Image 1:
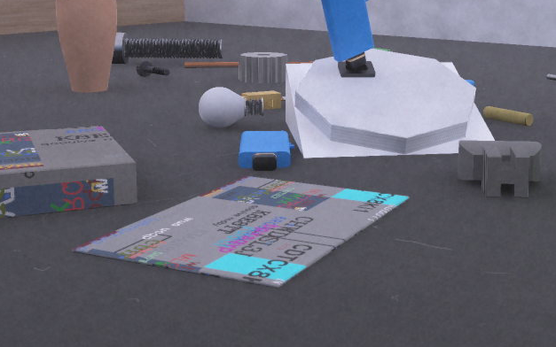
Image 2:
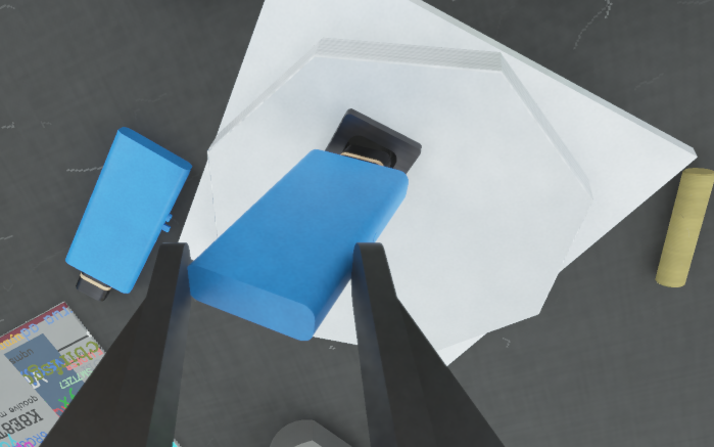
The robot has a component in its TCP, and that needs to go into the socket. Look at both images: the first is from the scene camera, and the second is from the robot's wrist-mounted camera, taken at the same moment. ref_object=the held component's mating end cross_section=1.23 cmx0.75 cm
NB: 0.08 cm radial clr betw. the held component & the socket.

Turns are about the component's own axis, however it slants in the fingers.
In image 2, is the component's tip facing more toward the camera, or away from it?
away
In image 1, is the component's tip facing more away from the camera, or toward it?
away
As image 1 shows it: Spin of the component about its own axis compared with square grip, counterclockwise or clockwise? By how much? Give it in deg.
2° clockwise
